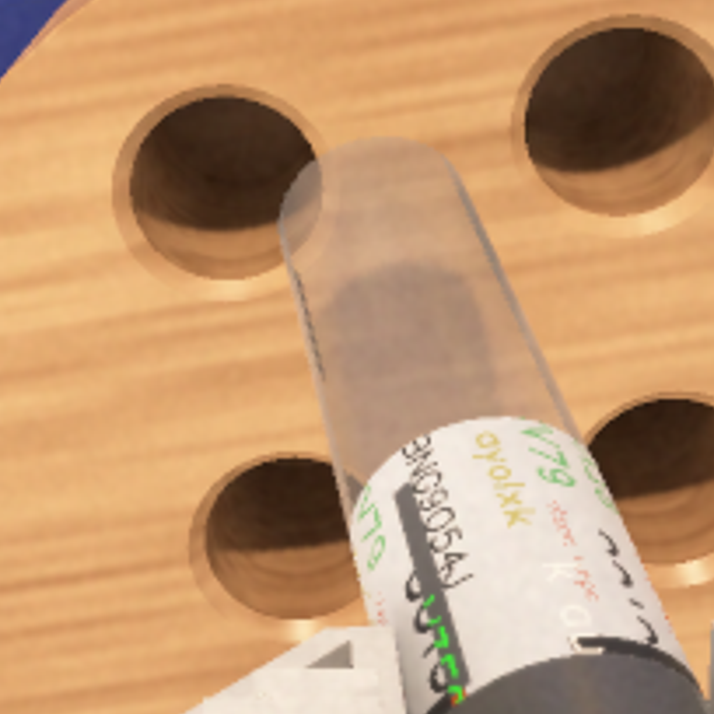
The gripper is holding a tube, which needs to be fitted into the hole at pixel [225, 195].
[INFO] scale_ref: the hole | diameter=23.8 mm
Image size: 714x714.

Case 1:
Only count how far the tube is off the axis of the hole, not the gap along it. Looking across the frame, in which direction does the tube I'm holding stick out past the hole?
To the right.

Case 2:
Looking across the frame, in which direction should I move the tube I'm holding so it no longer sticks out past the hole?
To the left.

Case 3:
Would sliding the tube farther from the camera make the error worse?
No

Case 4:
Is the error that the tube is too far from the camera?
No

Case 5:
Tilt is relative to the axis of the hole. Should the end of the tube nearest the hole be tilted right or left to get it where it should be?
right

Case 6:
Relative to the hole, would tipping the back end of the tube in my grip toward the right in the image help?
No

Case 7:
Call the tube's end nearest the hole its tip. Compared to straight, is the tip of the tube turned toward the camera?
Yes
